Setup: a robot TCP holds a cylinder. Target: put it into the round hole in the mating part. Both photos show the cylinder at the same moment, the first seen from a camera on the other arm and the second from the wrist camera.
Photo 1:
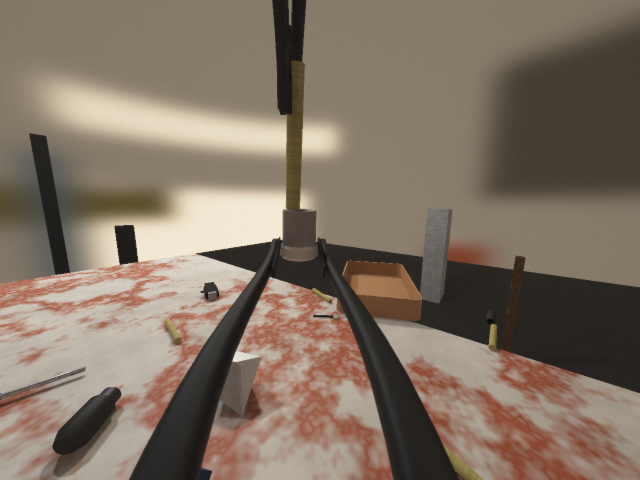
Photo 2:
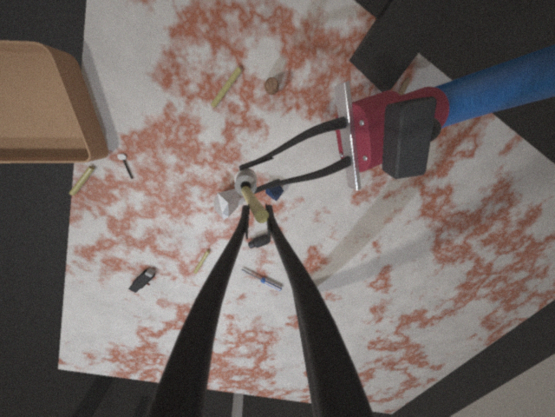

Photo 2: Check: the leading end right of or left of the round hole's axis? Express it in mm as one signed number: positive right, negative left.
0
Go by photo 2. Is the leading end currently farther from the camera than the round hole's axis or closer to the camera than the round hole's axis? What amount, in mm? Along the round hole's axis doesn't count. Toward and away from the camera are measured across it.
Farther, 4 mm
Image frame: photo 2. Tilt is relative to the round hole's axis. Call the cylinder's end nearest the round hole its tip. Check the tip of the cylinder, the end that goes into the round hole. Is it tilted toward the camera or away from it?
Away from it
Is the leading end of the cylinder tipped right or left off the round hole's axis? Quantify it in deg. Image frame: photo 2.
Left, 8 degrees
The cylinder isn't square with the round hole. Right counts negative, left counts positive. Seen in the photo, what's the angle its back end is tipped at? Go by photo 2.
-8°
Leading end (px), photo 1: (292, 208)
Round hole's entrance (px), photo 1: (299, 210)
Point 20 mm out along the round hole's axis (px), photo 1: (299, 172)
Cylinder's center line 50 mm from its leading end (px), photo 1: (295, 104)
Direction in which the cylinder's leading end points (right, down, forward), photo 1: [-0.07, 0.92, 0.38]
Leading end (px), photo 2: (245, 190)
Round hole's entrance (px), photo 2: (245, 186)
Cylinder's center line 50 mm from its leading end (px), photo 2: (256, 208)
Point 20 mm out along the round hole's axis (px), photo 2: (245, 193)
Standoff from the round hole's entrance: 1 mm
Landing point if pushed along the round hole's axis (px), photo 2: (245, 190)
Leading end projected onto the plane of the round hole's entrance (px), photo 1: (292, 209)
